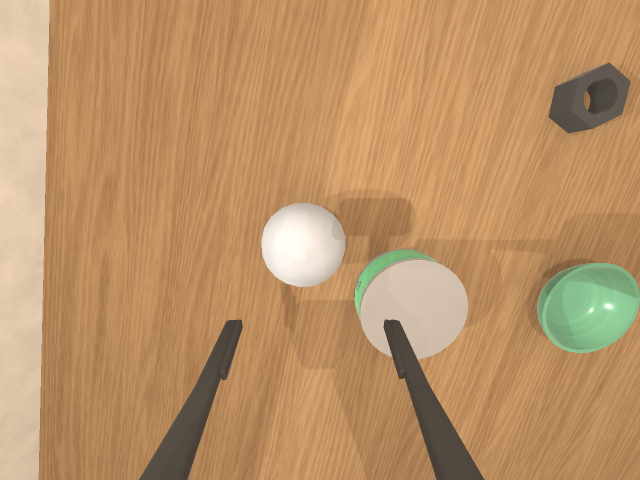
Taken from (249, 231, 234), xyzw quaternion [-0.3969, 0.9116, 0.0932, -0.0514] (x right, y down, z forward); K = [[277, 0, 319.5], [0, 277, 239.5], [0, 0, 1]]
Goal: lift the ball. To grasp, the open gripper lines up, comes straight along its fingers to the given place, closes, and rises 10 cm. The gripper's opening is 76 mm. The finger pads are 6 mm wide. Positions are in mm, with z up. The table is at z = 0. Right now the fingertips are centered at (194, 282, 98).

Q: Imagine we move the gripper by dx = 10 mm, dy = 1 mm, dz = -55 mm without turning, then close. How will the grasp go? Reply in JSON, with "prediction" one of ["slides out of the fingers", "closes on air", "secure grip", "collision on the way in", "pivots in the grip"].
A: {"prediction": "slides out of the fingers"}

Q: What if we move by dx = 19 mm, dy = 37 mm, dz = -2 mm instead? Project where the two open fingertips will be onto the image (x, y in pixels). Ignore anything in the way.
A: (172, 340) and (311, 339)

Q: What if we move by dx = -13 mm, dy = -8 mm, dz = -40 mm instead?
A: (279, 298) and (390, 298)
